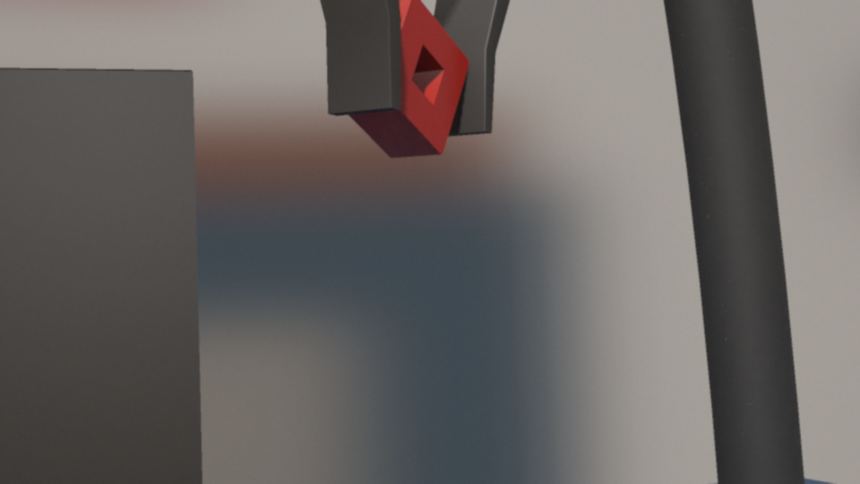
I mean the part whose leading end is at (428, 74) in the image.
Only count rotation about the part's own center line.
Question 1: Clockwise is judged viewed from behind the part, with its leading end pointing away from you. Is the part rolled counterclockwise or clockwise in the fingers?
Counterclockwise

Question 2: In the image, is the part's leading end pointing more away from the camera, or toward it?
Toward

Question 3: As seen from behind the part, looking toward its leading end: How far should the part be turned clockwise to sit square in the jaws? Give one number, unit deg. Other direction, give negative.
+25

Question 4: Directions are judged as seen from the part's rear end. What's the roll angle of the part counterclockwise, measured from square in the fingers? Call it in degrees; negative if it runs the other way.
+25

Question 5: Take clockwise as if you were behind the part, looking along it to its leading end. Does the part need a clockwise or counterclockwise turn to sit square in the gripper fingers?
Clockwise
